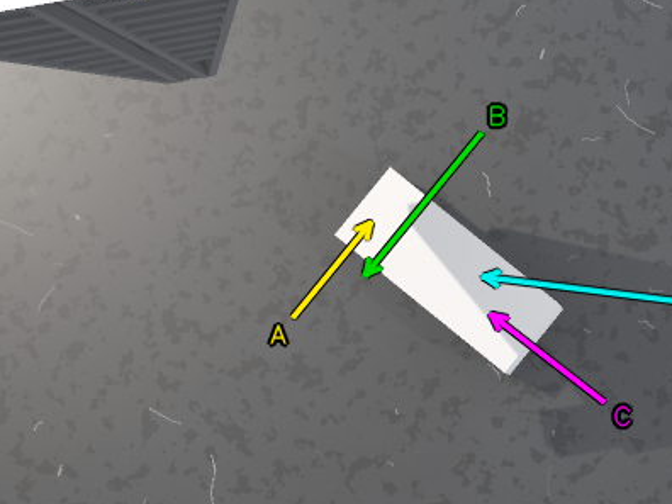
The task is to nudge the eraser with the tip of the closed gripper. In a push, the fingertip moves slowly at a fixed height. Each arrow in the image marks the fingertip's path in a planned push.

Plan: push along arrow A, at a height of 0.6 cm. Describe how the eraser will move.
It slides, and turns clockwise by about 25° (seen from above).

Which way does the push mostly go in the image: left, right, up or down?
up

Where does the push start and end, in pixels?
From [293, 316] to [370, 223]
